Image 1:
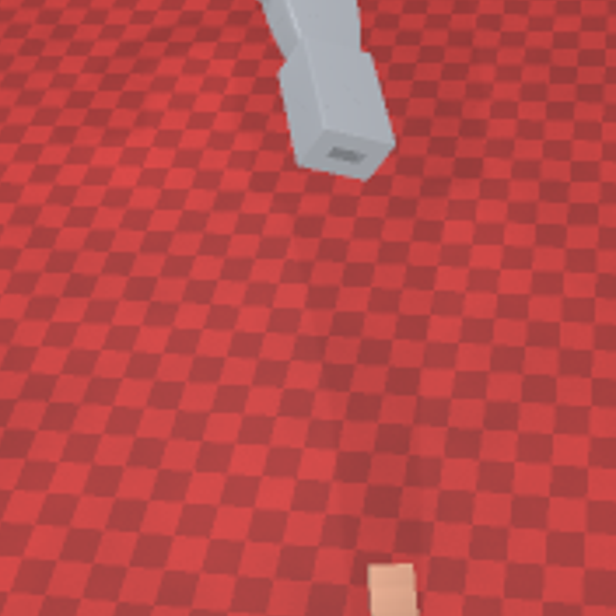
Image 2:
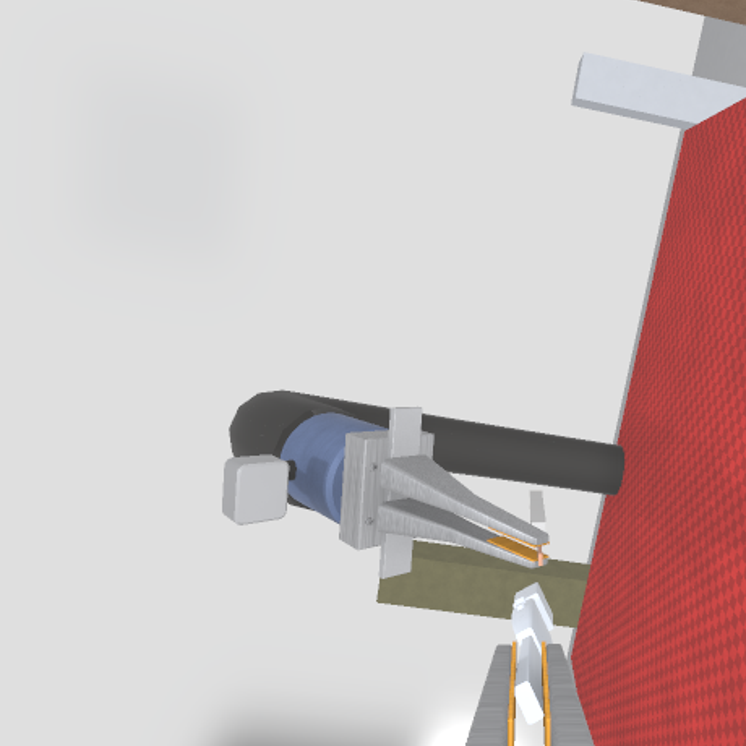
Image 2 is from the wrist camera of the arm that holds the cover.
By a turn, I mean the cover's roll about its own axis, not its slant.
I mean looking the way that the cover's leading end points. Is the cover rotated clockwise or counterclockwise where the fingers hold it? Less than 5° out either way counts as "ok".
Counterclockwise

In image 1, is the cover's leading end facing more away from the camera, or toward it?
Toward
